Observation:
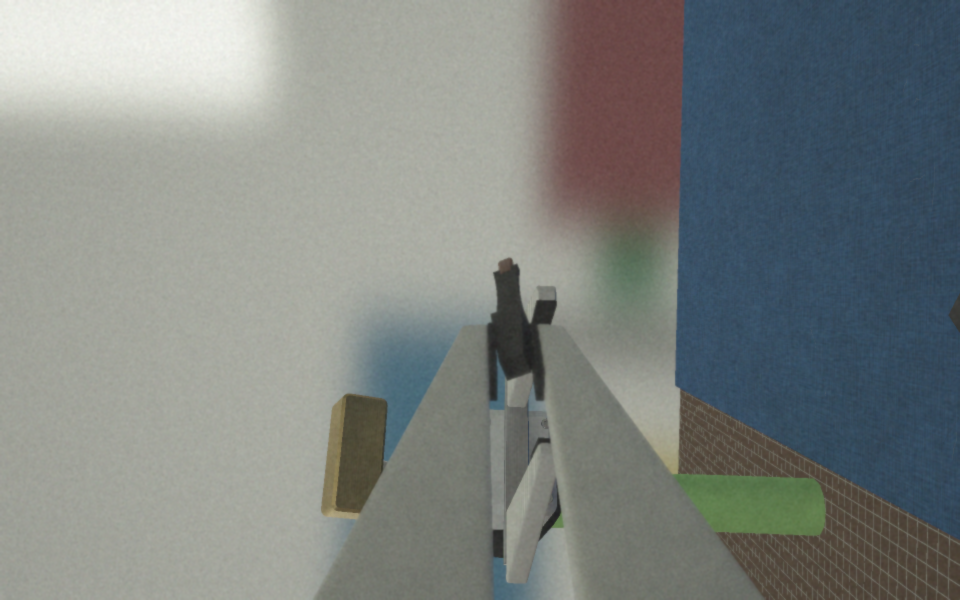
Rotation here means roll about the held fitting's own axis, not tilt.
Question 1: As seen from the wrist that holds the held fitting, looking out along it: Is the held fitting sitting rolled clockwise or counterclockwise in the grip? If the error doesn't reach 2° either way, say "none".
counterclockwise
